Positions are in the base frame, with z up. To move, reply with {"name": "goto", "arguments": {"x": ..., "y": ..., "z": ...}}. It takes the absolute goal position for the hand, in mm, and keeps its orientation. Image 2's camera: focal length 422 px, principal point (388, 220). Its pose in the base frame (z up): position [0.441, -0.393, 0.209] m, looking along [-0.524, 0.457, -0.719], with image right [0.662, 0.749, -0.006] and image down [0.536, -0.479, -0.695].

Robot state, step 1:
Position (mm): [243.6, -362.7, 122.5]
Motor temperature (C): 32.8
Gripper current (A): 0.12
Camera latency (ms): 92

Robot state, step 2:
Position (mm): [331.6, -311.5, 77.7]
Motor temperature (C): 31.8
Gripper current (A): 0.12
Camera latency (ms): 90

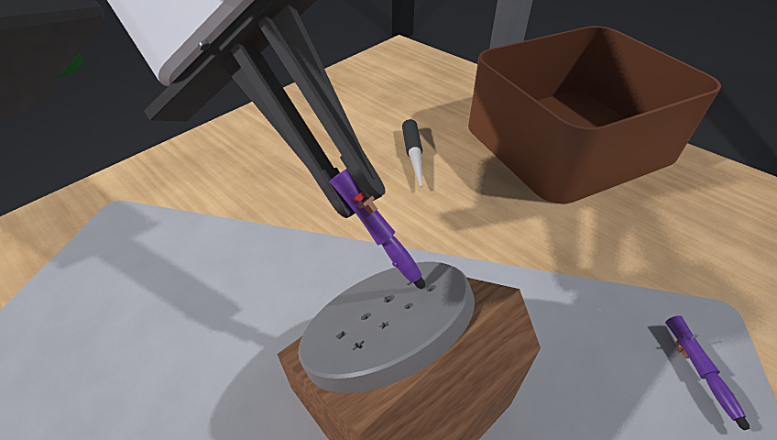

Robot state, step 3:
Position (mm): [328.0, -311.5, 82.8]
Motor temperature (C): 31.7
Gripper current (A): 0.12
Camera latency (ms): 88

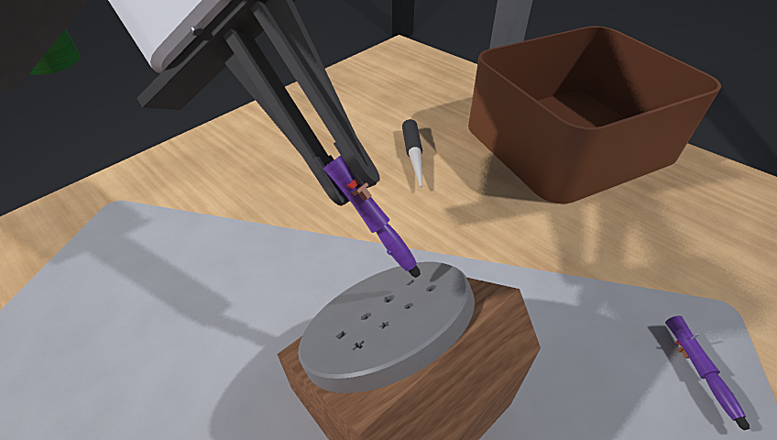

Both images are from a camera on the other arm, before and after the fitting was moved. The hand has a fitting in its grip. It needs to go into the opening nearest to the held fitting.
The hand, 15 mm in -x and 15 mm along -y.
{"name": "goto", "arguments": {"x": 313.0, "y": -326.5, "z": 82.8}}

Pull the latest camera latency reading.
88 ms

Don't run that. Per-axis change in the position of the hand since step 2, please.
[-3.6, 0.0, 5.1]
